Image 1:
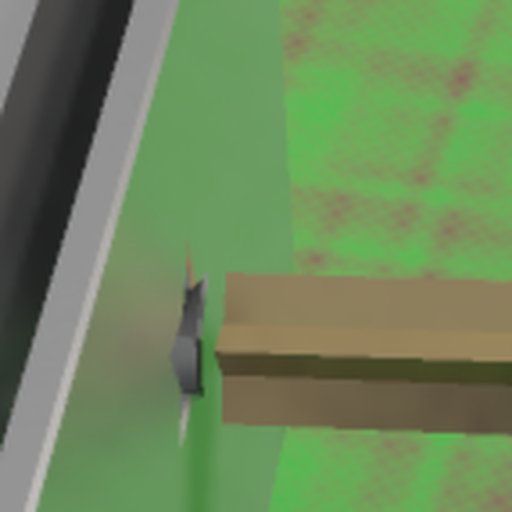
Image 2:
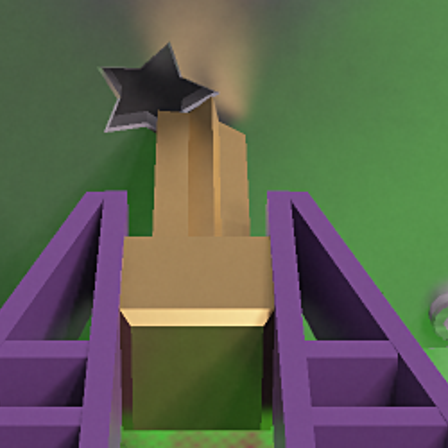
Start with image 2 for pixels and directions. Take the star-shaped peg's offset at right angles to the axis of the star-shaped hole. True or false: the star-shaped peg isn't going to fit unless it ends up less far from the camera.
True

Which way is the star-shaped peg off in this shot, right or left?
It's off to the right.

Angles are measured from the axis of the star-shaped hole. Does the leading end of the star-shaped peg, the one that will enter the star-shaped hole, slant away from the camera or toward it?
away

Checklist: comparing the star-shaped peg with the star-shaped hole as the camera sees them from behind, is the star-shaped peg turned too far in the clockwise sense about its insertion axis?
Yes

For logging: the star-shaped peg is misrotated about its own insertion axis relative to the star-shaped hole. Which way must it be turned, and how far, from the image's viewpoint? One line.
counterclockwise 4 degrees
